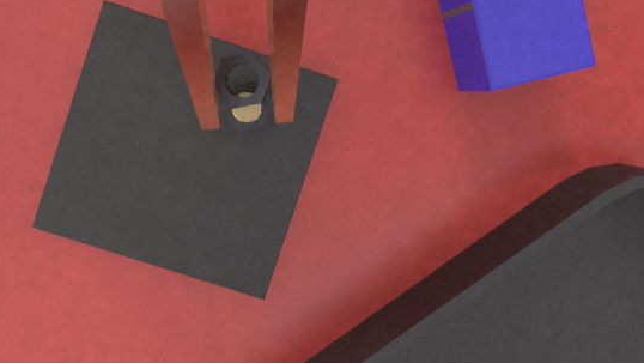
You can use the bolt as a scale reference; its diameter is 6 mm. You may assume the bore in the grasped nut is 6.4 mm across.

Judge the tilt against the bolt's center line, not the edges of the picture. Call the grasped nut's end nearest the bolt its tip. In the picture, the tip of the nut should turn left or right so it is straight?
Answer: left
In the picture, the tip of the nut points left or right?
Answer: right
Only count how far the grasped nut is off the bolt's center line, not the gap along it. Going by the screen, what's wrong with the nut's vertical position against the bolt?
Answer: It's high
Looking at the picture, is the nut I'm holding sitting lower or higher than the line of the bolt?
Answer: higher
